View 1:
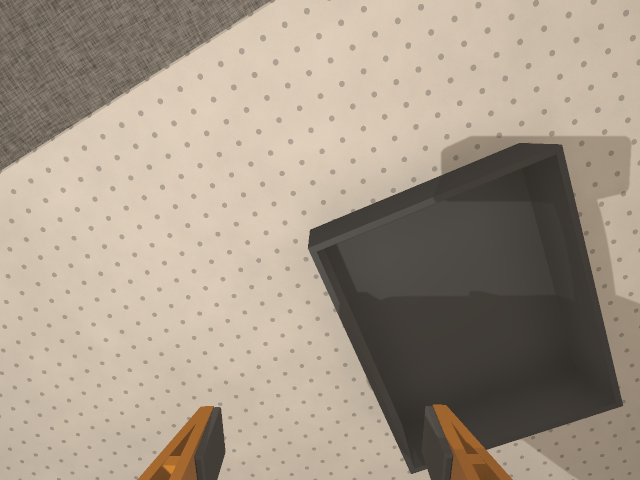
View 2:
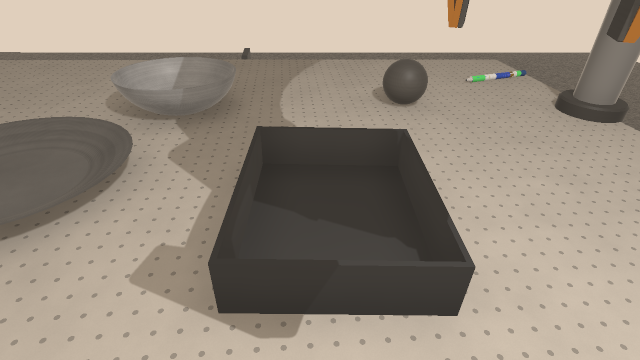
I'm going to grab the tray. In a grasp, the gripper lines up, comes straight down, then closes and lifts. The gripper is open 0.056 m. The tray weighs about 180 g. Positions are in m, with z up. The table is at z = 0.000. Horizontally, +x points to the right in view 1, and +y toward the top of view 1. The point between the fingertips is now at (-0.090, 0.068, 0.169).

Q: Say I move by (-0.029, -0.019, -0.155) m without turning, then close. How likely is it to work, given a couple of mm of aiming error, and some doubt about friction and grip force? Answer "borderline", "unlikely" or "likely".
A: unlikely

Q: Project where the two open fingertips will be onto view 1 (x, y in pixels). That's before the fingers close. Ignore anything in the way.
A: (241, 280) and (320, 280)

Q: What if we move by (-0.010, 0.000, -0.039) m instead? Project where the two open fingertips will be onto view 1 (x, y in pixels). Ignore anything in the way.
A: (223, 349) and (368, 348)

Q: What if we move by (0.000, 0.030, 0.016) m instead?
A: (194, 370) and (453, 369)

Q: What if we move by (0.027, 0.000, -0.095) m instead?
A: (321, 290) and (425, 289)

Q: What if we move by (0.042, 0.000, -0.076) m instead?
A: (350, 306) and (466, 305)

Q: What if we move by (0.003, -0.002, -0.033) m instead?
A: (254, 365) and (405, 364)

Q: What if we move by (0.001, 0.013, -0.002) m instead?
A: (225, 387) and (428, 386)

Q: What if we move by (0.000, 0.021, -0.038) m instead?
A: (246, 300) and (399, 299)

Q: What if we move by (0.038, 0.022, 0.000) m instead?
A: (361, 360) and (574, 359)
